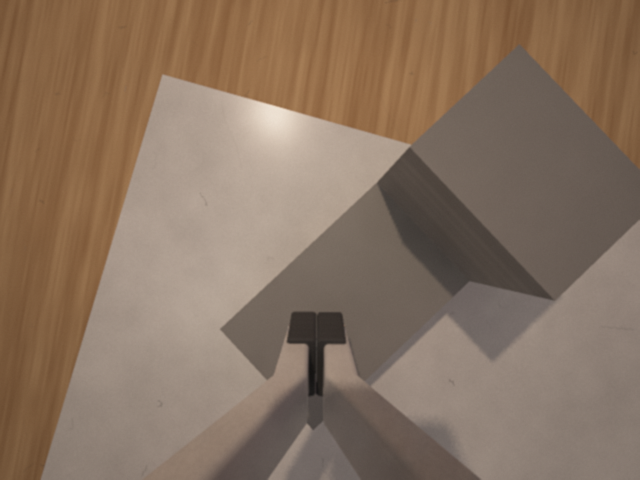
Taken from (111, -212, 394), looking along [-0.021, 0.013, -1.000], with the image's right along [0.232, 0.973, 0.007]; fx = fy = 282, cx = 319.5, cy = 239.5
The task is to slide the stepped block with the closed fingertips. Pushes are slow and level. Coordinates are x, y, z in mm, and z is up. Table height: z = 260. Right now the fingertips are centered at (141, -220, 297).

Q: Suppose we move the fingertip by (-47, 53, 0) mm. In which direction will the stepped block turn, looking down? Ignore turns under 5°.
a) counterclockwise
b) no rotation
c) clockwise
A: c
